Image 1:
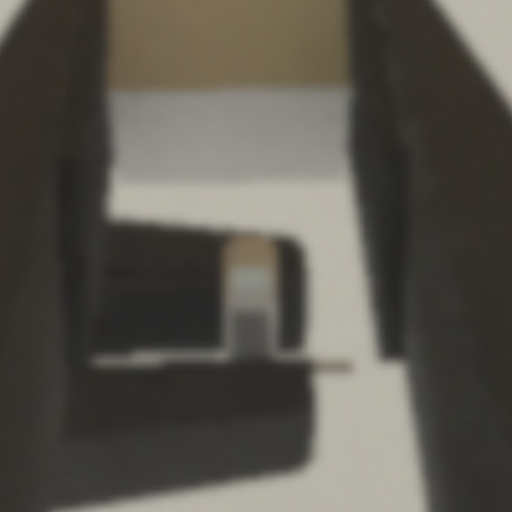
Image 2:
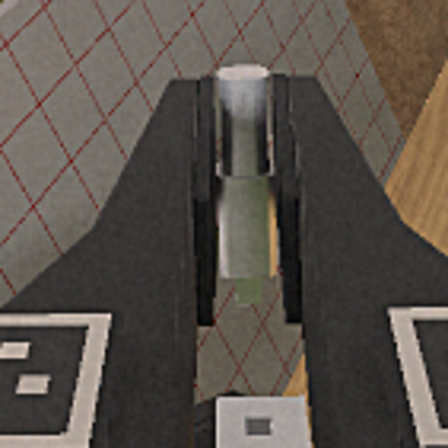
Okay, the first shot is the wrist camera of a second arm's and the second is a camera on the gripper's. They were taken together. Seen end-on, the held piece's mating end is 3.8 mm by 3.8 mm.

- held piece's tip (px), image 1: [250, 252]
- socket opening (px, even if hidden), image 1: [260, 123]
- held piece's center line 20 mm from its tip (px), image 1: [250, 339]
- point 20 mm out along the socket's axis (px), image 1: [260, 227]
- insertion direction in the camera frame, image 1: [-0.03, -0.65, -0.76]
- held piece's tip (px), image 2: [248, 297]
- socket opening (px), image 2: [259, 426]
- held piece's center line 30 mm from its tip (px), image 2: [243, 106]
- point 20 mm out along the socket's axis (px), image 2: [257, 311]
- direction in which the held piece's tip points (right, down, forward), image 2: [0.04, 0.96, 0.29]
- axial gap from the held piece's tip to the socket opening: 0.0229 m
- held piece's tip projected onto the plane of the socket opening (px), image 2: [251, 431]
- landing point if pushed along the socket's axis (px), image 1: [248, 134]

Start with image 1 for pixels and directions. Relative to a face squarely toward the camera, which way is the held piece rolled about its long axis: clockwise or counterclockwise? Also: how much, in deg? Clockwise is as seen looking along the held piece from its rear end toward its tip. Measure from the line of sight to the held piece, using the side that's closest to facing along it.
Can't tell exactly from this view: probably between 20 degrees clockwise and 14 degrees counterclockwise. I'd look again from closer, or from another side.

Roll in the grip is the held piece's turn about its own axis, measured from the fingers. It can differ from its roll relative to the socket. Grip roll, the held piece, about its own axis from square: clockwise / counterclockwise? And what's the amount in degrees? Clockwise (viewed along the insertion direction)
Can't tell exactly from this view: probably between 9 degrees clockwise and 21 degrees counterclockwise. A closer look or another angle would help.

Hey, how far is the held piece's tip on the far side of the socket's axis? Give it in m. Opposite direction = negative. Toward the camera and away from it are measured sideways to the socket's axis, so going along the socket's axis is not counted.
-0.0012

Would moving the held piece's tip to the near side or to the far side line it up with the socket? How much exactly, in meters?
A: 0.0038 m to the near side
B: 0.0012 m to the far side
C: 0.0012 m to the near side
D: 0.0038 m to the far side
B

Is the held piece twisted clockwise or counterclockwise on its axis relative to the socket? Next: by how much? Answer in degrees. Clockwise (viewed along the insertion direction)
Can't tell exactly from this view: somewhere between 22 degrees clockwise and 8 degrees counterclockwise. I'd look again from closer, or from another side.
